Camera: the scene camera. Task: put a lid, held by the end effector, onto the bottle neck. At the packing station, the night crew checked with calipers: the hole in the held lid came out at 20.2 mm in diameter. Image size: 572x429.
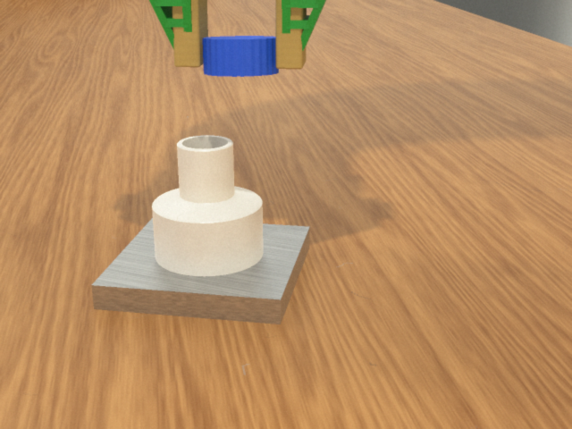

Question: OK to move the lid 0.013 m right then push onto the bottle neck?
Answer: Not yet. That move goes the wrong way. Swing the lid's top 6 degrees towards the camera, pivoting on its bottom. Shift the lid 0.013 m left. Then guide it straight on.
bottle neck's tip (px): [205, 142]
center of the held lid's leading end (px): [241, 73]
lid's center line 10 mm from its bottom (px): [240, 42]
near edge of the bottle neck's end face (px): [204, 150]
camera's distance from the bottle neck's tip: 28.0 cm
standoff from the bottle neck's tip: 0.023 m
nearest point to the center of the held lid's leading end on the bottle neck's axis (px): [202, 74]
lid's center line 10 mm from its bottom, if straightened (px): [240, 42]
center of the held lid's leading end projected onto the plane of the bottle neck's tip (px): [242, 141]
